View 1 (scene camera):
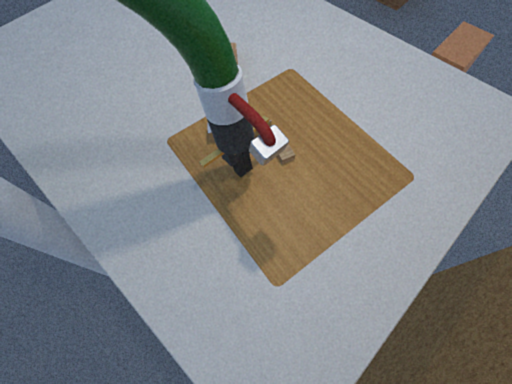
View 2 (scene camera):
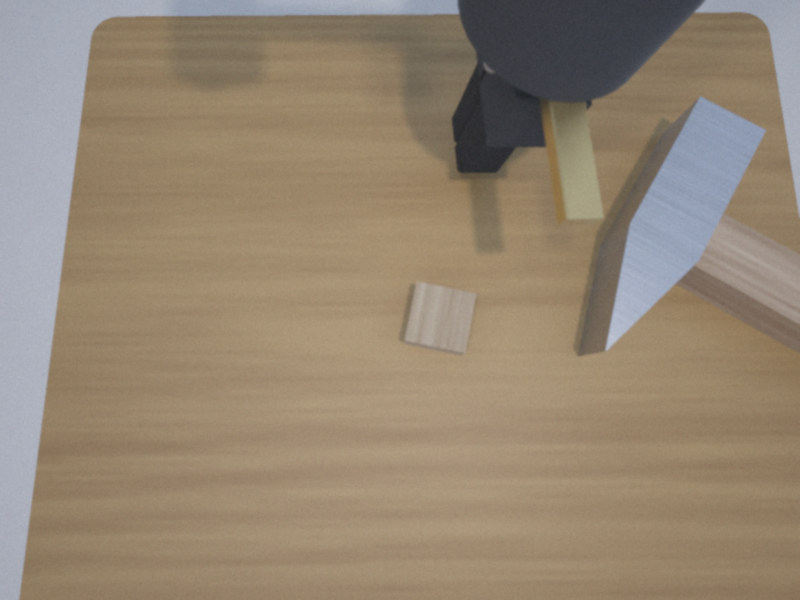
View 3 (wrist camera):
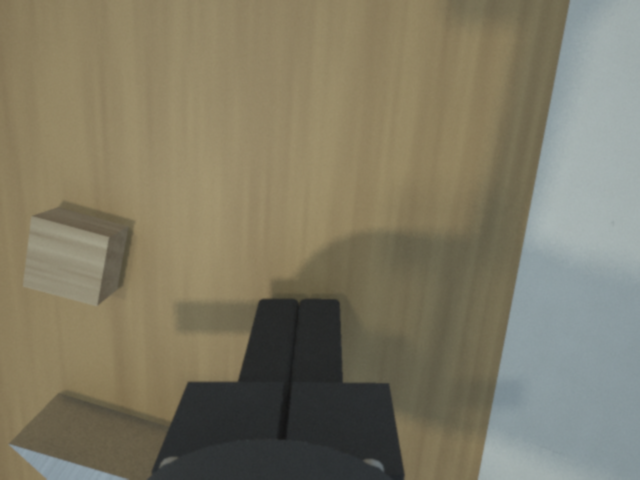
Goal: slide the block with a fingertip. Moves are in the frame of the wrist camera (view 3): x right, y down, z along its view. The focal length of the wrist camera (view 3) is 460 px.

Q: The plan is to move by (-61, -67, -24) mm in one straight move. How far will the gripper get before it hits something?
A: All the way
